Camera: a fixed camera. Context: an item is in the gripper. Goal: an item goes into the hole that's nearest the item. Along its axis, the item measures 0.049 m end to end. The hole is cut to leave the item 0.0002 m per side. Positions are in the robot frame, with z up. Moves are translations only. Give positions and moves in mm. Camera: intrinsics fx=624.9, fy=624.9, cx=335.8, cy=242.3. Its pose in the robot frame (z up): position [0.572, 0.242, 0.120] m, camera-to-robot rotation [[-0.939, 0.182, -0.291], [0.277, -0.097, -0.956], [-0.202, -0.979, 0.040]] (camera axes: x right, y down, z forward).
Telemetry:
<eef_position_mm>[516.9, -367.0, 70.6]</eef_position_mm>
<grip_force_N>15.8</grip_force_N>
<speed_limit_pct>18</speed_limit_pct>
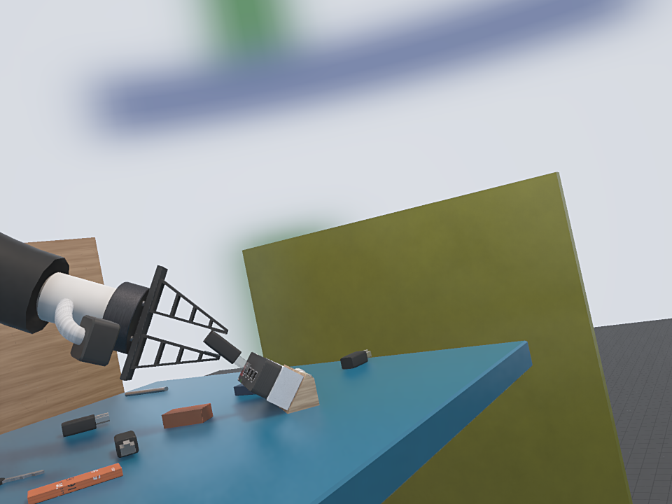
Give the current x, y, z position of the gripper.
[516.9, -367.0, 70.6]
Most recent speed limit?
18%
